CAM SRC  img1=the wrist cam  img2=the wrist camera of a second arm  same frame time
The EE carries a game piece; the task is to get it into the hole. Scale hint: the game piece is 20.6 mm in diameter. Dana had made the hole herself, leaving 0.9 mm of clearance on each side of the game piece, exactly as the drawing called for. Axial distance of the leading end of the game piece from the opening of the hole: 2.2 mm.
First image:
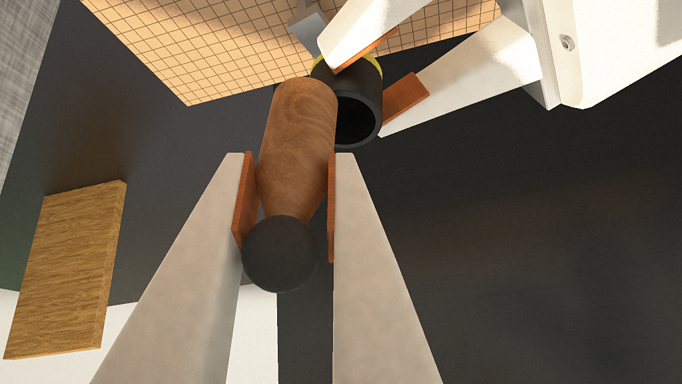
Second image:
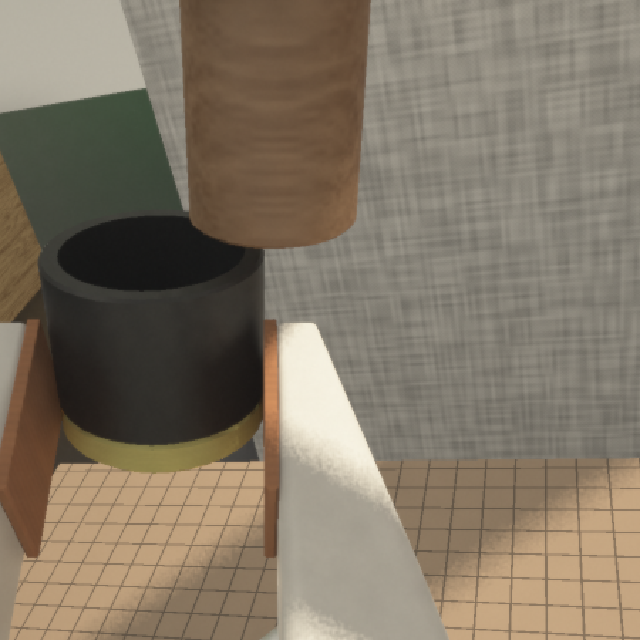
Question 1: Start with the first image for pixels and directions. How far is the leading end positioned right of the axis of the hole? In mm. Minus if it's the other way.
-12.7
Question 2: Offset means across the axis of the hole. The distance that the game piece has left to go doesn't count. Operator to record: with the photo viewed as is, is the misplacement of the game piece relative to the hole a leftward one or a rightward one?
Leftward
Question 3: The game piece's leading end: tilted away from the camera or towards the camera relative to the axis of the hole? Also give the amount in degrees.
0°
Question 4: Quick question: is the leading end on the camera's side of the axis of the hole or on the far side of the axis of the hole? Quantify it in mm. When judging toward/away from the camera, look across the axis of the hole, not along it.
Camera's side, 8.6 mm
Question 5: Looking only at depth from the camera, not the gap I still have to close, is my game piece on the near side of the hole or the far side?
It's on the near side.
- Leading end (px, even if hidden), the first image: (305, 102)
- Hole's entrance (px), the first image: (342, 122)
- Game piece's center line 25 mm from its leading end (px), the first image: (295, 162)
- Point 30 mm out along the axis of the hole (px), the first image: (336, 193)
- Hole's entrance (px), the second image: (152, 249)
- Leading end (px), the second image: (272, 216)
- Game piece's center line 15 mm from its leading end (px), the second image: (273, 90)
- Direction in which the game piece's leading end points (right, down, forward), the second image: [0.00, 0.83, 0.56]
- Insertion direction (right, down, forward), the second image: [0.00, 0.83, 0.56]
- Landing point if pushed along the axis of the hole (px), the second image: (272, 233)
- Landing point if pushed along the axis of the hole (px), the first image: (306, 97)
